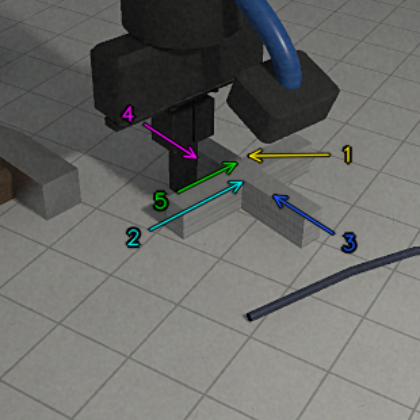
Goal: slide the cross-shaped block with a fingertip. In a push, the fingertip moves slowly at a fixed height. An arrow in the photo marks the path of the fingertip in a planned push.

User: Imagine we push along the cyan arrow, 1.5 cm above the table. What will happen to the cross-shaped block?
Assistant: It slides along with almost no turn.
